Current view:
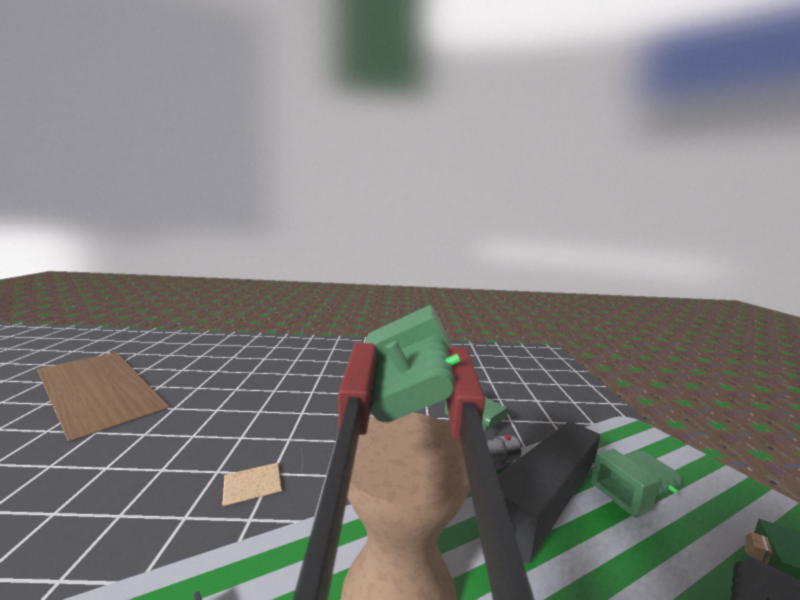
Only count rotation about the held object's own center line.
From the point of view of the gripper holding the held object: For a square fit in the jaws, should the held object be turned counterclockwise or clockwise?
Clockwise
